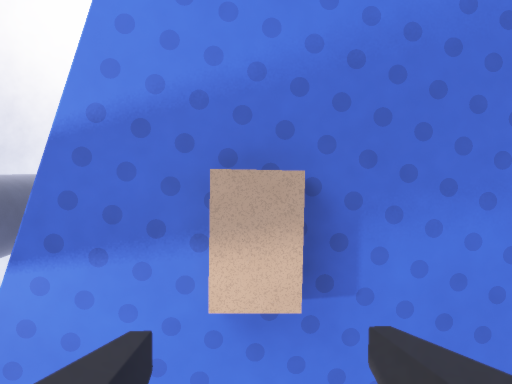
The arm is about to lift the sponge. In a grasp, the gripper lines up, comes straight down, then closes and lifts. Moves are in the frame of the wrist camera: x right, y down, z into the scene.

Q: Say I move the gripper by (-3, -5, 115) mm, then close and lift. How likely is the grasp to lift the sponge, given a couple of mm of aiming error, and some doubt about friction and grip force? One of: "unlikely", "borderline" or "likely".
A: borderline
